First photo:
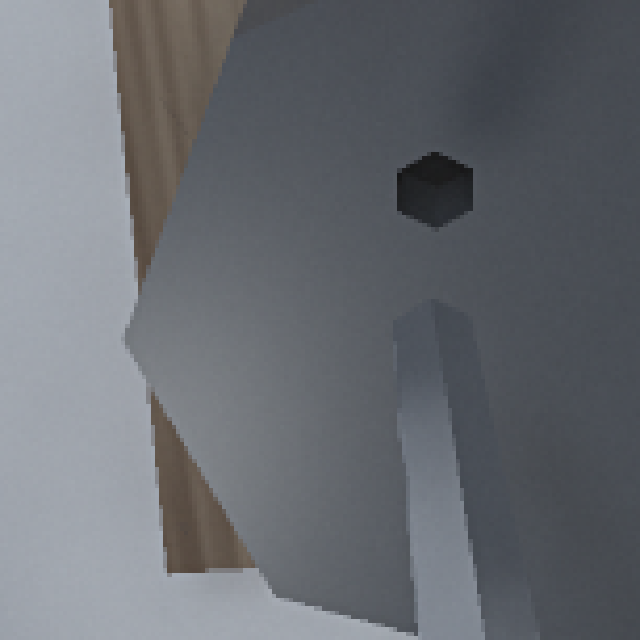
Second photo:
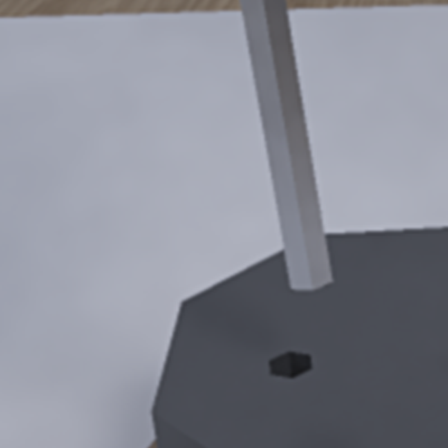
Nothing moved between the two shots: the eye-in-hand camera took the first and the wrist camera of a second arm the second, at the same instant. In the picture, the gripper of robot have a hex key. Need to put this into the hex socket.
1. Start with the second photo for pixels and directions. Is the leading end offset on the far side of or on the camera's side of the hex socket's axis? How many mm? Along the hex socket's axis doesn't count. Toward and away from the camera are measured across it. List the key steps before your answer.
The second photo: leading end at [311, 283], hex socket at [290, 364]
The first photo: leading end at [431, 337], hex socket at [435, 190]
Let g be the gap along the axis, d the offset away from the second photo's camera, and s the offset to the right in the second photo
s ≈ 3.9 mm
In the second photo it looks 10.2 mm out along the axis: 0.82 g + 0.57 d - 0.01 s = 10.2
In the first photo it looks 0.0 mm across the axis (right is positive): 0.85 d + 0.52 s = 0.0
Solving: g = 14.1 mm, d = -2.4 mm
Answer: 2.4 mm to the camera's side
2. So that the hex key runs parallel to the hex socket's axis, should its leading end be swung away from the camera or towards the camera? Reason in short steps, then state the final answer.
If it were straight, the hex key would be seen about 59° from end-on
It's seen about 66° from end-on
Its back end leans 66 - 59 = 7° away from the camera, so its leading end points towards the camera
Answer: away
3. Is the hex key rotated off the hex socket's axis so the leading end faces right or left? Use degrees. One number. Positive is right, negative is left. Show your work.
Leading end at [311, 283]
30 mm back along its center line: [274, 66]
If it were straight, that would be at [292, 73]
The difference has a component of 17.6 px left
At about 8.15 px/mm, that's 17.6 / 8.15 = 2.2 mm
Its back end leans asin(2.2 / 30) = 4° that way, so its leading end points right
Answer: 4
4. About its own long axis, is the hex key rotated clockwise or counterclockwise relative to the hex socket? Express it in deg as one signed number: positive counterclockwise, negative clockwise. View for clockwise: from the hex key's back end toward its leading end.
0
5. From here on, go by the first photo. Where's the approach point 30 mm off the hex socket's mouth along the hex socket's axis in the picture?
[431, 408]
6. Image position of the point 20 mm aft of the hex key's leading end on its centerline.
[452, 477]
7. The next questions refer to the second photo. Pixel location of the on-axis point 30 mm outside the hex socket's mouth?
[270, 171]
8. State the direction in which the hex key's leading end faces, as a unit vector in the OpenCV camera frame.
[0.11, 0.95, 0.31]
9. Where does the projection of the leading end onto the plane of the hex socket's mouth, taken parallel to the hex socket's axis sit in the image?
[319, 371]
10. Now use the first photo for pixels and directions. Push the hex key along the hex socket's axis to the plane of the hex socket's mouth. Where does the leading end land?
[433, 243]
